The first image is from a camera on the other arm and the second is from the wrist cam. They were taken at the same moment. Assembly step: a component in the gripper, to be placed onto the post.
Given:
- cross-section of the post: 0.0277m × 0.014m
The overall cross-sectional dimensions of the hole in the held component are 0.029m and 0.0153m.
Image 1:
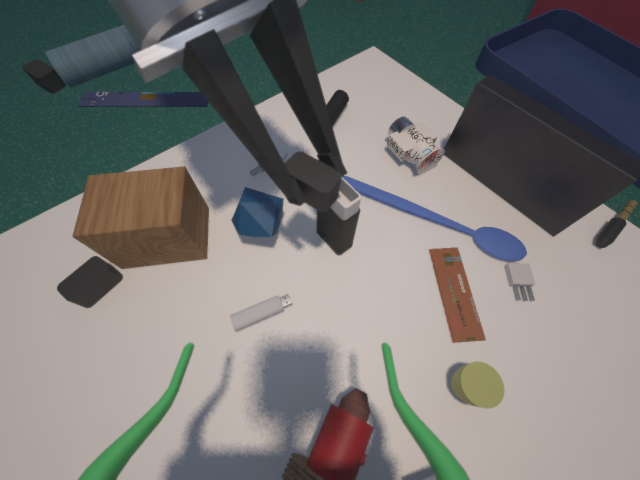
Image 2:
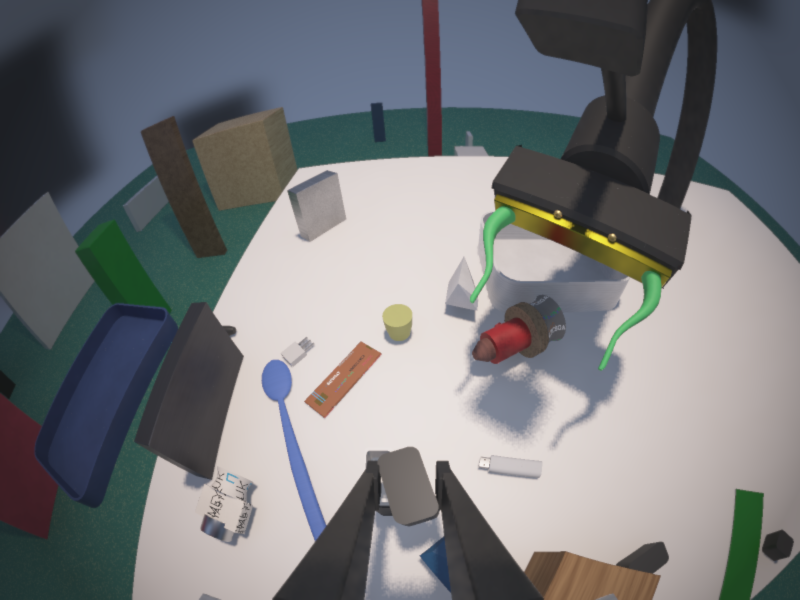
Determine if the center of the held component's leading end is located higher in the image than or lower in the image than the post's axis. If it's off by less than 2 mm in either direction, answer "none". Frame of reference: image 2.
Lower
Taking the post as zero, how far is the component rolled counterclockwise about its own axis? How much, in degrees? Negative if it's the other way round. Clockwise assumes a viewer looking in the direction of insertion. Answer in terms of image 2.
17.0
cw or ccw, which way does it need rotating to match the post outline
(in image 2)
cw
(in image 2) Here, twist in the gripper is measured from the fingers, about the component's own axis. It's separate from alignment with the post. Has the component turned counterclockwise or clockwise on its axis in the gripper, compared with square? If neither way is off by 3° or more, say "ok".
Counterclockwise
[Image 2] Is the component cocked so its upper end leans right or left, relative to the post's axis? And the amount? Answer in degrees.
Left, 3.5°
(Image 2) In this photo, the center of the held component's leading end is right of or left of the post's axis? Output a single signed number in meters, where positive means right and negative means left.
0.016
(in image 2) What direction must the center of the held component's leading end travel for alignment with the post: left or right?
Left
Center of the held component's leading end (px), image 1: (311, 191)
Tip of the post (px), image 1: (339, 188)
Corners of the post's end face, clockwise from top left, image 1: (317, 180), (334, 169), (362, 197), (345, 209)
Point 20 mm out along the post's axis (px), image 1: (342, 167)
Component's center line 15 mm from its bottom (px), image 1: (311, 175)
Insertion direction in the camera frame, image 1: [-0.01, 0.46, 0.89]
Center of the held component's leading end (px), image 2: (411, 491)
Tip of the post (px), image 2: (377, 474)
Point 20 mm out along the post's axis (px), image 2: (371, 464)
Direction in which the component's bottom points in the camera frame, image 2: [0.12, 0.68, 0.72]
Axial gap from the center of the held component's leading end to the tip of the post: 0.001 m
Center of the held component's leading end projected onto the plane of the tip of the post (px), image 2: (411, 491)
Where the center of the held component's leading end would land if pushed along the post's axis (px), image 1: (311, 192)
